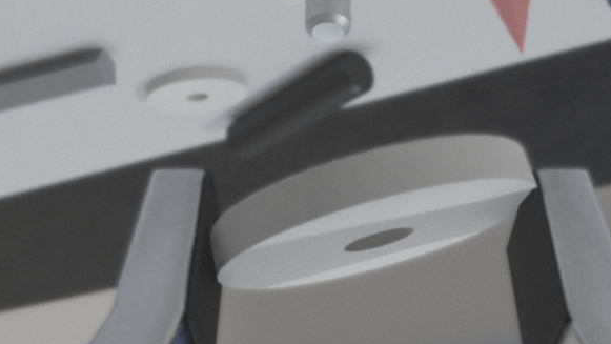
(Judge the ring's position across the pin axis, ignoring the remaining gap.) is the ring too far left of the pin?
no

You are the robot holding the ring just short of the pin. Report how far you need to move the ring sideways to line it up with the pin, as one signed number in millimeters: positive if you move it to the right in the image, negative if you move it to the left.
-5.4 mm

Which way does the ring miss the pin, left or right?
right

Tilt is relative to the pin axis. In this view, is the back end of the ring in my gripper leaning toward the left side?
No

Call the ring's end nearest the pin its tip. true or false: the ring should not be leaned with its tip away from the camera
false
